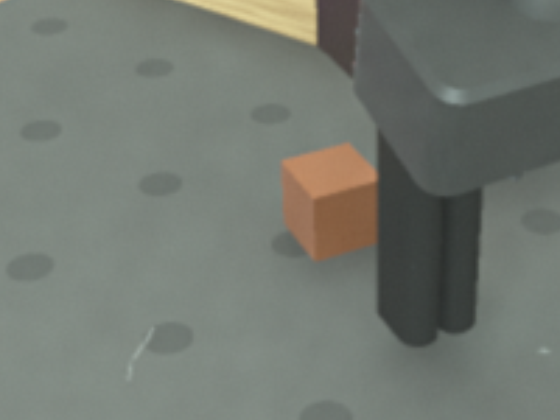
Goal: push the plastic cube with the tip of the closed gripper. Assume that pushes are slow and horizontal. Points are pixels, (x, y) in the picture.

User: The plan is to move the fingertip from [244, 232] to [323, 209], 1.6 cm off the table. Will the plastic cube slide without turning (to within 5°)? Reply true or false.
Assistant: false
